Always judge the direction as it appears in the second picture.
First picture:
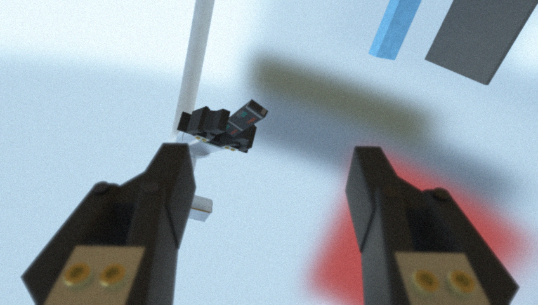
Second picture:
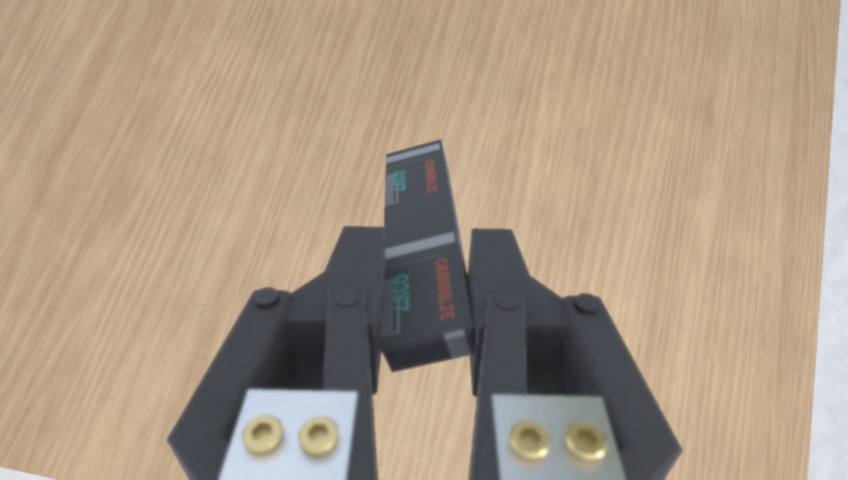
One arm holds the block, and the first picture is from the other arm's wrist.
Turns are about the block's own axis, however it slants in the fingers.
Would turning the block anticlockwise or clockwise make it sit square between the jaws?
clockwise
